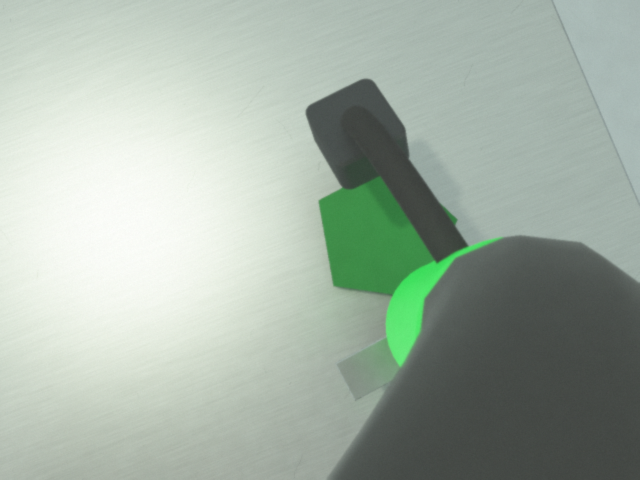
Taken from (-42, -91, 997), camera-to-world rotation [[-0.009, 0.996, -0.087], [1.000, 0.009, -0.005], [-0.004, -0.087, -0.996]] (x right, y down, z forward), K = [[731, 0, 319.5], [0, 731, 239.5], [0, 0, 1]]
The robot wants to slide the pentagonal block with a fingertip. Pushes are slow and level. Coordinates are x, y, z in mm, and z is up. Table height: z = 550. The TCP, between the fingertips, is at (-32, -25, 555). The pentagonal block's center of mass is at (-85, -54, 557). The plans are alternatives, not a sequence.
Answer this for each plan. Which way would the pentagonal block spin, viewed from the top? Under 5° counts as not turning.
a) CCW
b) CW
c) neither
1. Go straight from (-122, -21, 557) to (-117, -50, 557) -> a
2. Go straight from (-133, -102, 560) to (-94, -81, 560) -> a
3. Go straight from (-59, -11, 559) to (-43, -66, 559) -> b
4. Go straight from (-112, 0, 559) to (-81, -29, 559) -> b
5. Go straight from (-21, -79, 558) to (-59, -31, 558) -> a
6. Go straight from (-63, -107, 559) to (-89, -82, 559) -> b
